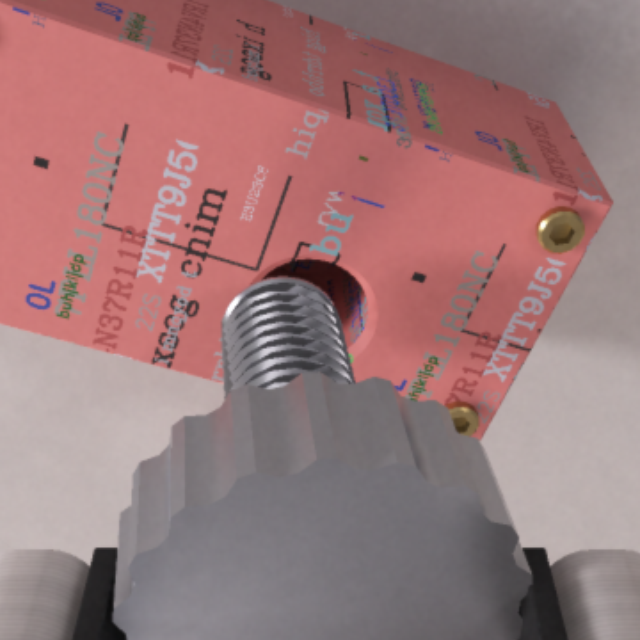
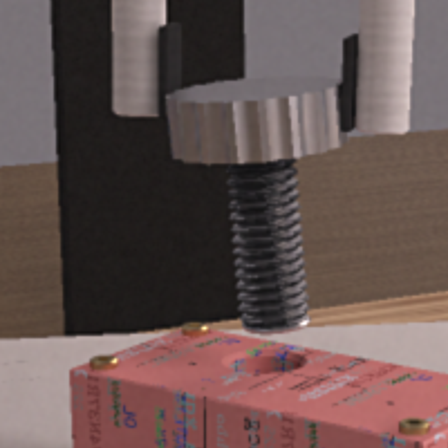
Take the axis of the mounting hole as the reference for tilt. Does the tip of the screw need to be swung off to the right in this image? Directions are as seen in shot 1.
Yes.

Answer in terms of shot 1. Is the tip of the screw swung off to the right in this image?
No.

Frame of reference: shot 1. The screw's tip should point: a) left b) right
b

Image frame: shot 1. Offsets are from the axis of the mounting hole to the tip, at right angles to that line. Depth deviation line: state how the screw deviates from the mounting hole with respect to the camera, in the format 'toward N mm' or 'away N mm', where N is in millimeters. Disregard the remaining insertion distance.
toward 4.5 mm

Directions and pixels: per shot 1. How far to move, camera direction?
4.5 mm away from the camera.

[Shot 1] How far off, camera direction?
4.5 mm too close to the camera.

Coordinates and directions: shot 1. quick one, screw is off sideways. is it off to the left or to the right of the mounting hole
to the left

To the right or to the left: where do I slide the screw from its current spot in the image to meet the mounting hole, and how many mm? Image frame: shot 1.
To the right, 3.9 mm

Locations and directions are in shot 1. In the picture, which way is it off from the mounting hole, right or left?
left
